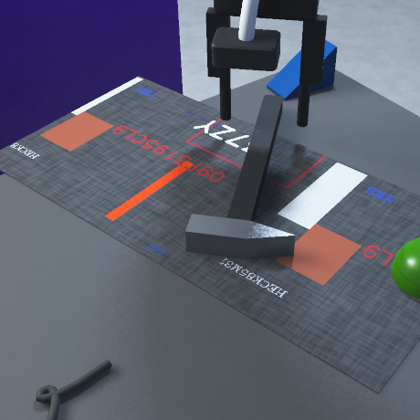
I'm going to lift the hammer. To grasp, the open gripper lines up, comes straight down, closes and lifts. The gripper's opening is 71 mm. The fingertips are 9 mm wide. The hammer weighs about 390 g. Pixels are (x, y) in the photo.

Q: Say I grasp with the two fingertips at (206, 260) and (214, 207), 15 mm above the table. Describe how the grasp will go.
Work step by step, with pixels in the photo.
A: Way in: clear.
The fingers overlap it by 9 mm from their tips.
Width at the pads: 23 mm
Once gripped, the pads press on it about 5° from head-on.
Weight: about 390 g
Center of mass: (235, 225), 26 mm horizontally from the middle of where it's gripped
The pads can hold that.
Answer: It's held firmly, and lifts cleanly.
